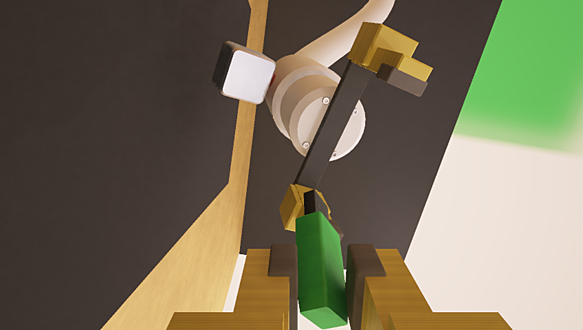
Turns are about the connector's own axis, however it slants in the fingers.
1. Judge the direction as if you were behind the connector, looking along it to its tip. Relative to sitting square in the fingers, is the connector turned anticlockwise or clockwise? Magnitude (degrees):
28.5° anticlockwise
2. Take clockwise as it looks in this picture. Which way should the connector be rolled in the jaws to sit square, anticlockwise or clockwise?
clockwise
